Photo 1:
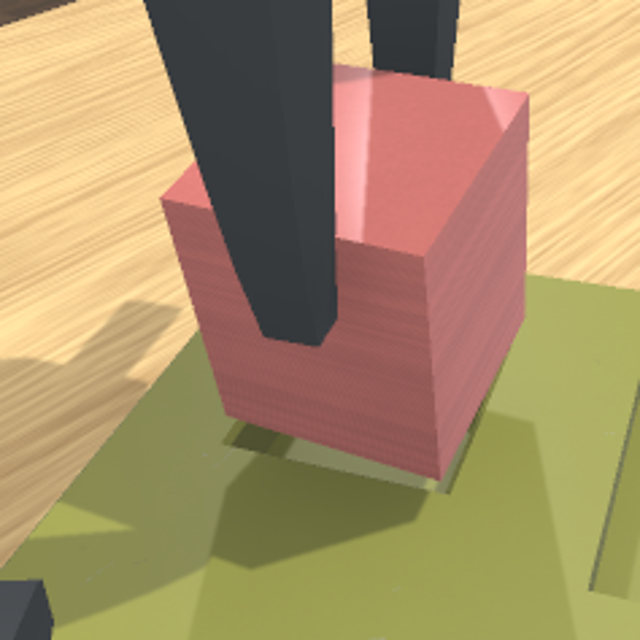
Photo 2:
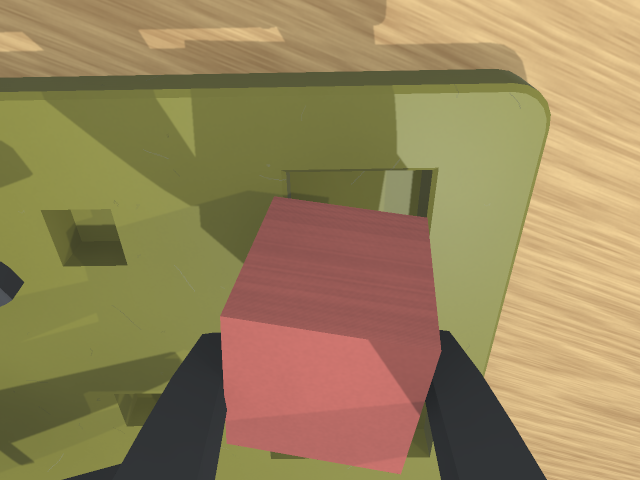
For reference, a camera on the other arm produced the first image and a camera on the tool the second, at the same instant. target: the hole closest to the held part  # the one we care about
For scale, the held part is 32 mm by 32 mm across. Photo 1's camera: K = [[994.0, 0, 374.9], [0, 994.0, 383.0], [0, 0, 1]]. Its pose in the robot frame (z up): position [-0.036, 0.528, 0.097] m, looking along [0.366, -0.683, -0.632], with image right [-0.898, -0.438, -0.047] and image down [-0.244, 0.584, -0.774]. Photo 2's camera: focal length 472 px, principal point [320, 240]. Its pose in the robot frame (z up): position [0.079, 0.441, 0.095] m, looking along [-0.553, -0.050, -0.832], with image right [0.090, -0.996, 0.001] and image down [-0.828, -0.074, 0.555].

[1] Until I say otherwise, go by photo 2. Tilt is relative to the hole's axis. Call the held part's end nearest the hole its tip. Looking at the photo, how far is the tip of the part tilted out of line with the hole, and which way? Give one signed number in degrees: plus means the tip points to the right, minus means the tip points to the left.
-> 8°
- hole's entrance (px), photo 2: [357, 234]
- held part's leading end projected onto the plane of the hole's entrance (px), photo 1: [382, 413]
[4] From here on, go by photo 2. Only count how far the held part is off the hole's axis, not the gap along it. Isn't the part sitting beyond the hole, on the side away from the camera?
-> Yes
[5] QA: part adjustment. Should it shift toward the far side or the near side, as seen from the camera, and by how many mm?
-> Near side, 3 mm
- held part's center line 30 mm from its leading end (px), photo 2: [324, 371]
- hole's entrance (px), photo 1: [373, 392]
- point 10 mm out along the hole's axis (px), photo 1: [369, 339]
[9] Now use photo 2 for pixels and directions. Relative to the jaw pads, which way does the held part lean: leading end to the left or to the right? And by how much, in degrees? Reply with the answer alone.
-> right, 8°
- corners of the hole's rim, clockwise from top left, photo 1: [315, 315], [504, 348], [444, 488], [229, 441]
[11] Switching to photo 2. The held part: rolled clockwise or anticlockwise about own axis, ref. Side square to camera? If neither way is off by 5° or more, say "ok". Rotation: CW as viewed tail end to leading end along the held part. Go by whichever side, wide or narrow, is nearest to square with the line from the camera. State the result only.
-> ok
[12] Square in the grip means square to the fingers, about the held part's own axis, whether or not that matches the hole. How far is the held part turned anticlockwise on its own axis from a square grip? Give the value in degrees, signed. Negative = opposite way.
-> -6
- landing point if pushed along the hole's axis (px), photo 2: [340, 245]
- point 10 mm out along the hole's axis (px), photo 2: [360, 259]
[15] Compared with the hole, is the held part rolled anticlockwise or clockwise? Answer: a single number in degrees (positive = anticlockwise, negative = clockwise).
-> -6
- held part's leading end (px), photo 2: [341, 267]
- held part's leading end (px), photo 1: [379, 365]
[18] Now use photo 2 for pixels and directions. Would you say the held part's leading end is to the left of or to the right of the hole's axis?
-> left
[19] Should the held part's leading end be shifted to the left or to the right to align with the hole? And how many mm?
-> right, 4 mm
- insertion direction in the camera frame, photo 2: [0.00, -0.56, 0.83]
